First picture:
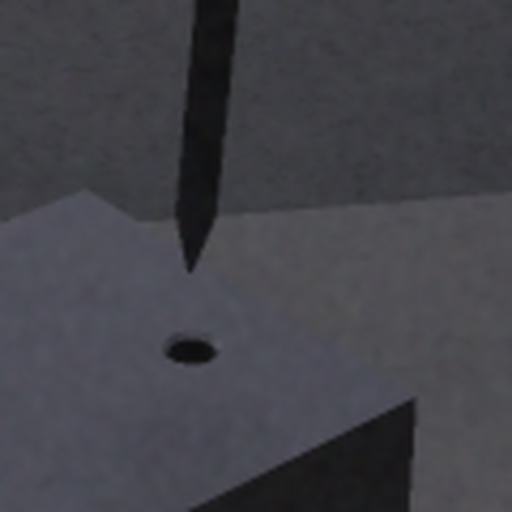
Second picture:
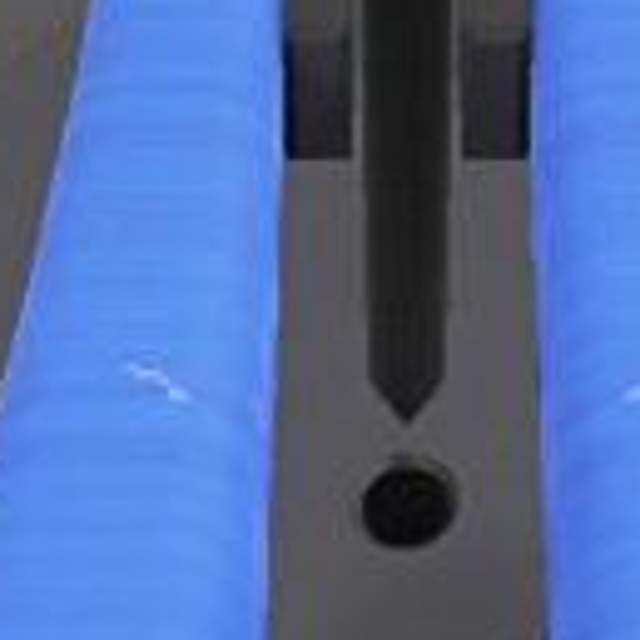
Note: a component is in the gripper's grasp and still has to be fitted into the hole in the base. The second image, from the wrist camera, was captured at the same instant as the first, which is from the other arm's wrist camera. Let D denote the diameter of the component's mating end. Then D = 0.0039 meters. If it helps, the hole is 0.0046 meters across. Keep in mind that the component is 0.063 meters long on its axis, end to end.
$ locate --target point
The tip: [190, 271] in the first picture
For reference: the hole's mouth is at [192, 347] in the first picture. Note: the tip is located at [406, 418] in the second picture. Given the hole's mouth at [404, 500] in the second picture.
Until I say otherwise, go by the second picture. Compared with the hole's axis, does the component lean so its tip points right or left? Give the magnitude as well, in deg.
4° left
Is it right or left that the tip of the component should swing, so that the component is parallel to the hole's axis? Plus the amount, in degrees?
4° right
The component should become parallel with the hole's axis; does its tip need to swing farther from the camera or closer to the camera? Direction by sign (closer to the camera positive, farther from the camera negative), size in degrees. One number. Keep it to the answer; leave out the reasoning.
6
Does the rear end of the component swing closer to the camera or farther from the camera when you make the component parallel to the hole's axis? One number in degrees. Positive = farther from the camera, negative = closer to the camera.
6
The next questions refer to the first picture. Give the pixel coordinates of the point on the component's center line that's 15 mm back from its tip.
[205, 122]
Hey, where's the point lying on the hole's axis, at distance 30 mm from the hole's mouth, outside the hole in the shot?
[193, 61]
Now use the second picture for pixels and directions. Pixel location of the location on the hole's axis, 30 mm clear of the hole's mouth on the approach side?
[350, 174]
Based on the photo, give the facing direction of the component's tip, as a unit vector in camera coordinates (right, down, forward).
[0.00, 0.53, 0.85]
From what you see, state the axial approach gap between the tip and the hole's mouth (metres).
0.0080
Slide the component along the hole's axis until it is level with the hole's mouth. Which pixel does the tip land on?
[419, 497]
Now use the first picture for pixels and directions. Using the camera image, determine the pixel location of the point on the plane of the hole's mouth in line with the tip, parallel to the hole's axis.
[189, 343]
